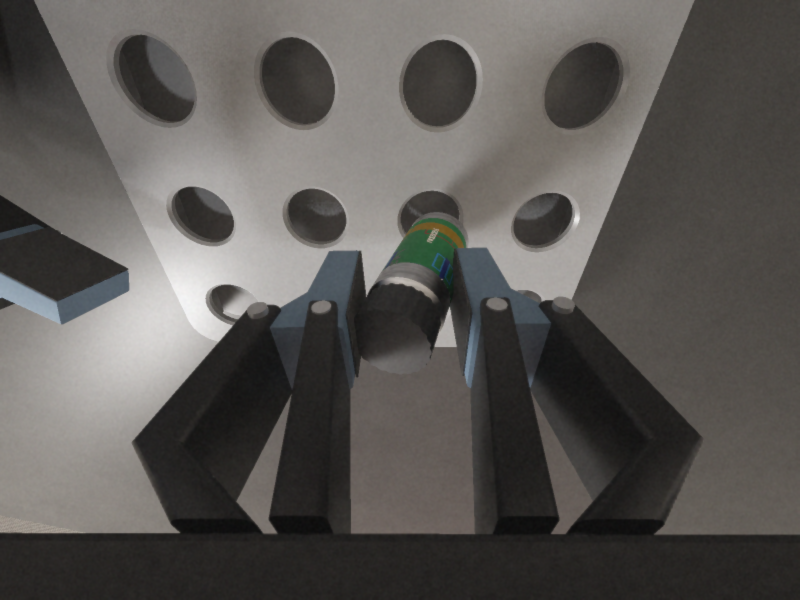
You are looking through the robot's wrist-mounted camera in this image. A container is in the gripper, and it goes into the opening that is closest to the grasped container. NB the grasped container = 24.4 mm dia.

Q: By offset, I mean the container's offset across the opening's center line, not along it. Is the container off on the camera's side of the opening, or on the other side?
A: the other side
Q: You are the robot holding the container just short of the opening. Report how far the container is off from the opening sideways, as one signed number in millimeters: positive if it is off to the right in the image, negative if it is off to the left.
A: +2 mm
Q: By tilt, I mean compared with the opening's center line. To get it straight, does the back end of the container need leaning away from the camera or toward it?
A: Away from the camera
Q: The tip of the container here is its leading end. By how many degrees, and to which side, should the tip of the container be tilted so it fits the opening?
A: 17° to the left
